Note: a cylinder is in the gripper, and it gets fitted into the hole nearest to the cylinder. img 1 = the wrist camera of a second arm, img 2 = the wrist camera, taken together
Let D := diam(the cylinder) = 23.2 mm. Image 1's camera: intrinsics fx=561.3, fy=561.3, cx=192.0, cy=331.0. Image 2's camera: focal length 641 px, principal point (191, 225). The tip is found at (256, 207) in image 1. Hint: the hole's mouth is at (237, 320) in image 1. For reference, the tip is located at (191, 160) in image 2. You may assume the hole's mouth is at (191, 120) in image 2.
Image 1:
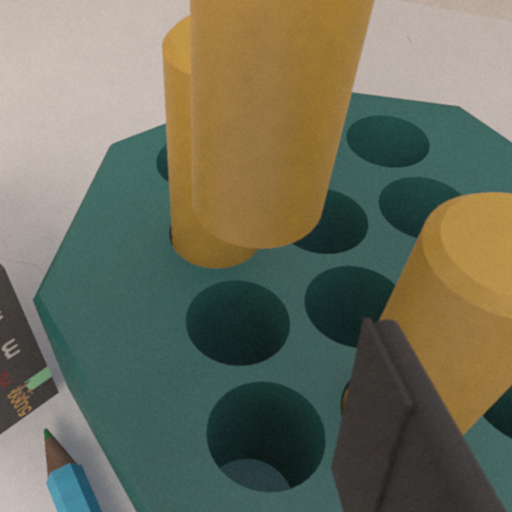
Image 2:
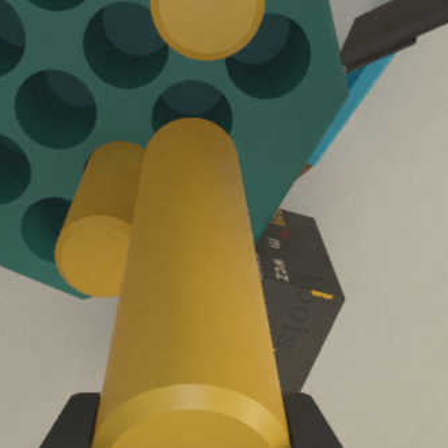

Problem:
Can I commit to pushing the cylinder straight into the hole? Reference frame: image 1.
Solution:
Not yet. Shift the cylinder 1.2 mm left. Then slide it straight in.
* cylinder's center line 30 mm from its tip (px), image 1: (275, 45)
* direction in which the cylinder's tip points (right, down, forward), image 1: [0.01, 0.56, 0.83]
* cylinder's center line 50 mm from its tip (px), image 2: (191, 261)
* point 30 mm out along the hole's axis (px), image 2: (192, 156)
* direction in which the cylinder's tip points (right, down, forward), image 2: [0.00, -0.45, 0.89]
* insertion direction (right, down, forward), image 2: [0.00, -0.45, 0.89]
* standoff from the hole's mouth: 36.3 mm
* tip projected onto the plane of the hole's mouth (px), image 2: (191, 116)
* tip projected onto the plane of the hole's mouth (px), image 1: (242, 322)
